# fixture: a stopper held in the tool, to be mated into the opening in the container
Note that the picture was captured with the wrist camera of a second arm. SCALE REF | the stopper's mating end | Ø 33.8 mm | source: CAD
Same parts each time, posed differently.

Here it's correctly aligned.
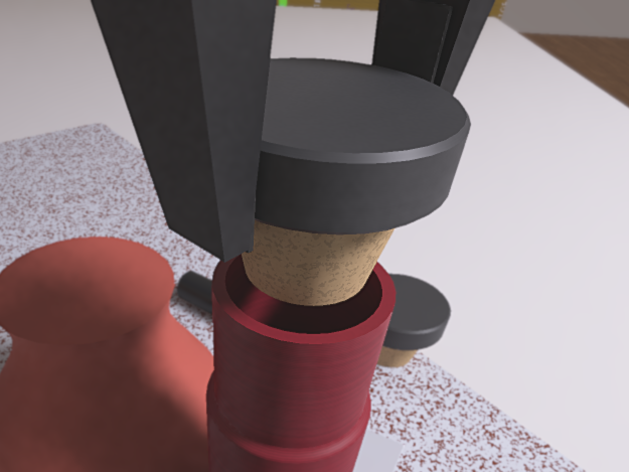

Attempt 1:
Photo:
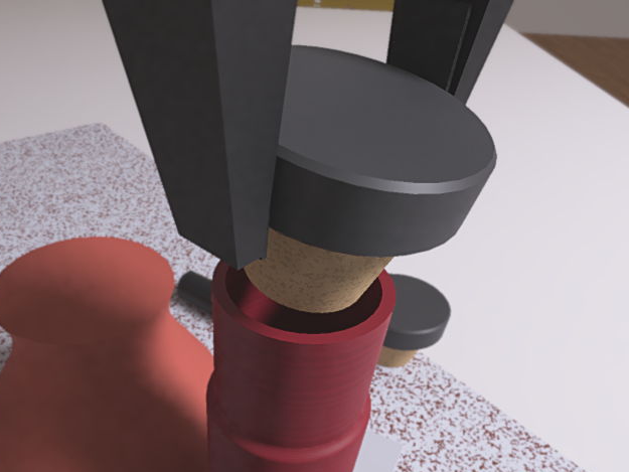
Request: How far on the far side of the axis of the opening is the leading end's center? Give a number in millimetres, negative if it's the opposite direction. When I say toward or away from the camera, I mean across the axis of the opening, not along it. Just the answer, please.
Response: -2.2
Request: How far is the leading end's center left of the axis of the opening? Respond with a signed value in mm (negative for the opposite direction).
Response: 0.2
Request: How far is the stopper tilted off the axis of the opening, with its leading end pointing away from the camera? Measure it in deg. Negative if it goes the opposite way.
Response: 3.7
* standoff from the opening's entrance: 5.0 mm
